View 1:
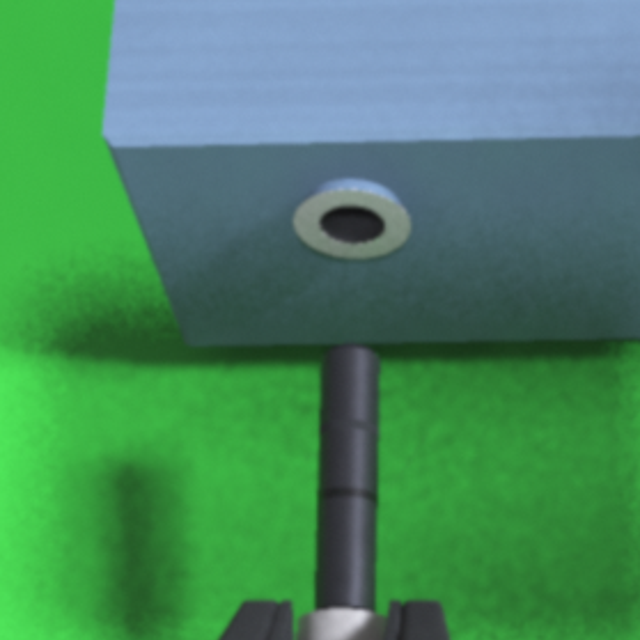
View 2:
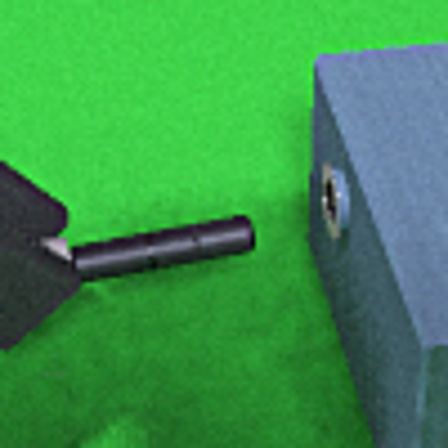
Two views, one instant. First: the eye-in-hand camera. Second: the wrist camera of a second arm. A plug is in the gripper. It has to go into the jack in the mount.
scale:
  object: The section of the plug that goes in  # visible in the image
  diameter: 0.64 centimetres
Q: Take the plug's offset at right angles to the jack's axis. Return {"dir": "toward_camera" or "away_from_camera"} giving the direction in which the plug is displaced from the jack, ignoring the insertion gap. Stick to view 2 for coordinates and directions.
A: {"dir": "away_from_camera"}

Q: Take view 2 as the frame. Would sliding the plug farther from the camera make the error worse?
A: Yes

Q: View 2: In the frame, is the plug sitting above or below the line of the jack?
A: Below

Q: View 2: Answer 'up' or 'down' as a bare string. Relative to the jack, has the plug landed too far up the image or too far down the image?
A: down

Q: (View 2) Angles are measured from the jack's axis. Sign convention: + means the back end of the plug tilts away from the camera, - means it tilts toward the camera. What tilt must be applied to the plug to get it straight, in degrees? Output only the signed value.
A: -4

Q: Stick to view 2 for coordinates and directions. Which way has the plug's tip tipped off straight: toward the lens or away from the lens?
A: Toward the lens, by 4°.

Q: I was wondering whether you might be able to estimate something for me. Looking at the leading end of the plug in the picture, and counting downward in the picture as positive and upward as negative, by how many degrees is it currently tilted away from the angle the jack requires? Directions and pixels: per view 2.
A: -4°
